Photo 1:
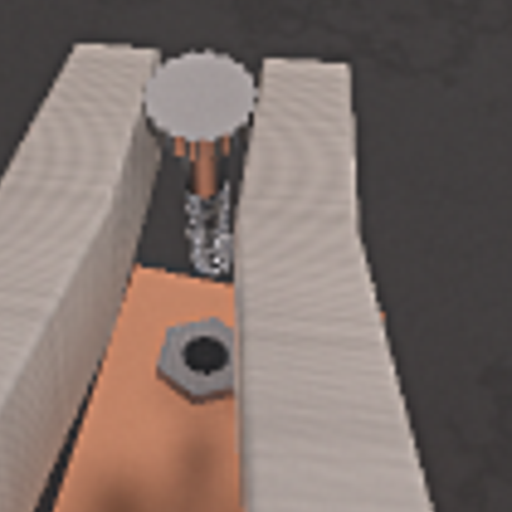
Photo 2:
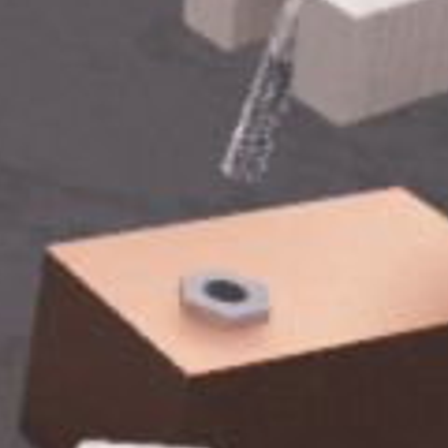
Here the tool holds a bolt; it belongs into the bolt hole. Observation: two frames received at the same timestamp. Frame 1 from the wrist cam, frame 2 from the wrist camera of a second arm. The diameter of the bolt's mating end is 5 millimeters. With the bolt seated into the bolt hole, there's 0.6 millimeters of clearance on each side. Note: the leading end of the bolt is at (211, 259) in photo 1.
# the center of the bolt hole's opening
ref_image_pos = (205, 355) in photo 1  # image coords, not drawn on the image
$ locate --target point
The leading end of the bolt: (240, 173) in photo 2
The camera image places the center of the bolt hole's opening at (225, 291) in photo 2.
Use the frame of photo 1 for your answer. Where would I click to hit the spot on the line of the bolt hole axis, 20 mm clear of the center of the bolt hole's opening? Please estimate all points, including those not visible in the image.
(210, 256)
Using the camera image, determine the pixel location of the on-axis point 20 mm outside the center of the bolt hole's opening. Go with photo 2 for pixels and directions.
(251, 156)
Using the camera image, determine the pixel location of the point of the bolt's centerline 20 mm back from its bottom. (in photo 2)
(292, 32)
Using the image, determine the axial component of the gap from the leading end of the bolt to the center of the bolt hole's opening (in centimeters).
1.78 cm
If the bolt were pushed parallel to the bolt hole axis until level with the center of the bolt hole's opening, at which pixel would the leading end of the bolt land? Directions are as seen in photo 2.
(217, 293)
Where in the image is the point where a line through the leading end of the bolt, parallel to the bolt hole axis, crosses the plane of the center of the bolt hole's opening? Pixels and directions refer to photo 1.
(206, 346)
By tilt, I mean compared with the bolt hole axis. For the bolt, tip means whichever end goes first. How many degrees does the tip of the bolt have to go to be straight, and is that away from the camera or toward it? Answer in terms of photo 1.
9.0°, toward the camera
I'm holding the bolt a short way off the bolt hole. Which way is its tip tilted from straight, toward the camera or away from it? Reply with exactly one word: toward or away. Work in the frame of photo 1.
away
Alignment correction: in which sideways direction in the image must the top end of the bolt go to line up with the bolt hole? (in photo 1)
Right
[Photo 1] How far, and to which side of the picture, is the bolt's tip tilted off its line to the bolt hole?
3.9° to the right
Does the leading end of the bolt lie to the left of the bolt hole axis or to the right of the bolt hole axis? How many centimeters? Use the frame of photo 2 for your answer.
Left, 0.10 cm
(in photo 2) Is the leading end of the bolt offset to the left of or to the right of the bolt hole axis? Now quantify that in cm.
Left, 0.10 cm
